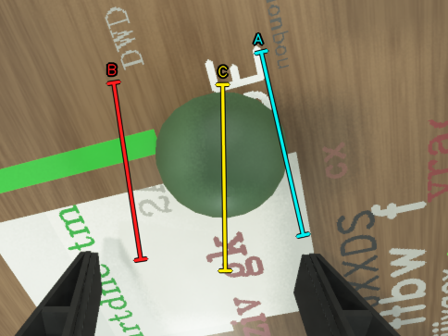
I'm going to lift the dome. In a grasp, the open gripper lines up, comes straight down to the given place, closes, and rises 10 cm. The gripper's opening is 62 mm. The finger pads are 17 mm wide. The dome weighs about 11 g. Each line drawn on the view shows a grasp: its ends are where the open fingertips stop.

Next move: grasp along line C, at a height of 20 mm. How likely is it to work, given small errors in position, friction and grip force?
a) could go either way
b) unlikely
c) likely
b
